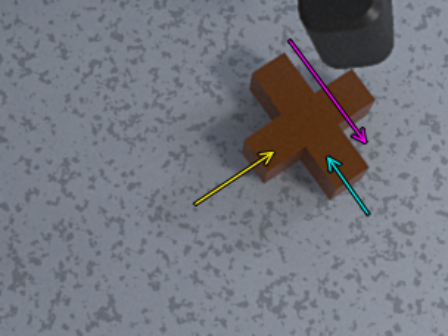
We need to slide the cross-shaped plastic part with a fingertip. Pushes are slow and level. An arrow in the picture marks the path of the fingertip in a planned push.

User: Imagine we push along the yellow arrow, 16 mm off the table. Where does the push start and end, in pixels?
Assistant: From (195, 203) to (272, 152)

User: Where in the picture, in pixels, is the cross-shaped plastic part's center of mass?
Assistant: (307, 126)

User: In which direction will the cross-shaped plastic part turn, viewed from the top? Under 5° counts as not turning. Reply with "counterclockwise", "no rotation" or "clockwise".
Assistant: no rotation
